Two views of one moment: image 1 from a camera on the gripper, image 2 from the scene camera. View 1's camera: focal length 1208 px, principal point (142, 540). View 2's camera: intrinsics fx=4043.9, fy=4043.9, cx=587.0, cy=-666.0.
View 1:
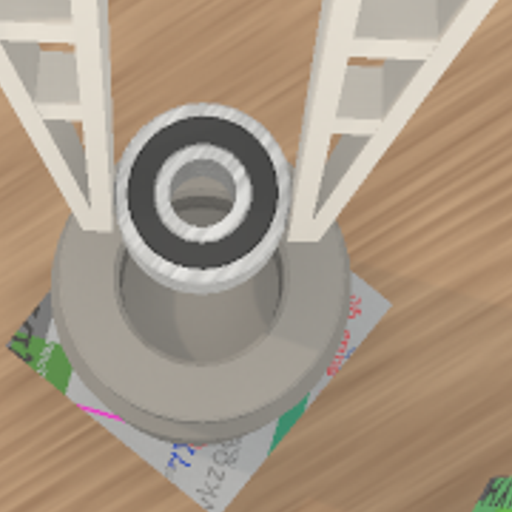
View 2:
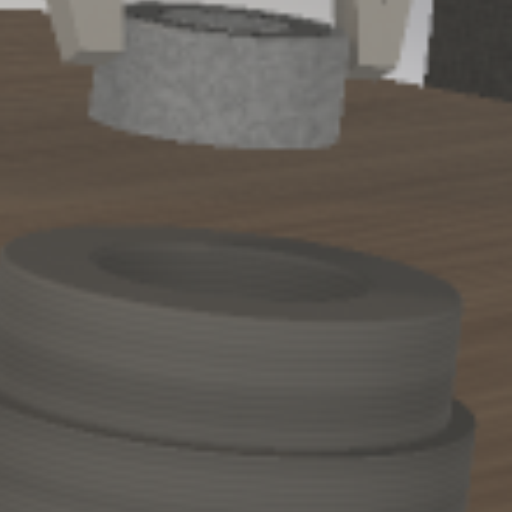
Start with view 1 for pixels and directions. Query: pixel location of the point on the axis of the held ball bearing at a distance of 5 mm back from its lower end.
(202, 199)
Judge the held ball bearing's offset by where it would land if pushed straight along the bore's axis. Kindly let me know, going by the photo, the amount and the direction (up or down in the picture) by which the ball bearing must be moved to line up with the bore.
Down, 6 mm
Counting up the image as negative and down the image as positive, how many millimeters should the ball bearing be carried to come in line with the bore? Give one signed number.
+6 mm
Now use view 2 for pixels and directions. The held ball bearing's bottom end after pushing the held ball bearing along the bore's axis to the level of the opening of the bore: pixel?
(198, 254)
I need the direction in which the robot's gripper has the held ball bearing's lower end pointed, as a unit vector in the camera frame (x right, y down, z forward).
[-0.12, 0.99, -0.06]
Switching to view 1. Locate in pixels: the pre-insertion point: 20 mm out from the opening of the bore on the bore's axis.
(203, 247)
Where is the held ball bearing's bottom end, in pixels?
(201, 209)
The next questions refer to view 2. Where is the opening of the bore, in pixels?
(232, 271)
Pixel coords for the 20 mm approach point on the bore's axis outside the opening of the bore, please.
(265, 2)
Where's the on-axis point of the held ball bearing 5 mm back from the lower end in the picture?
(221, 60)
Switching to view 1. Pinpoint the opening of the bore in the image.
(201, 277)
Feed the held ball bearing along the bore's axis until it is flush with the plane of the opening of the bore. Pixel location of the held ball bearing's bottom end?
(200, 226)
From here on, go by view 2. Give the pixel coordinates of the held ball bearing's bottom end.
(213, 126)
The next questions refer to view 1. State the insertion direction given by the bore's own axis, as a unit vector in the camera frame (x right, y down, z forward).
[0.04, -0.06, 1.00]
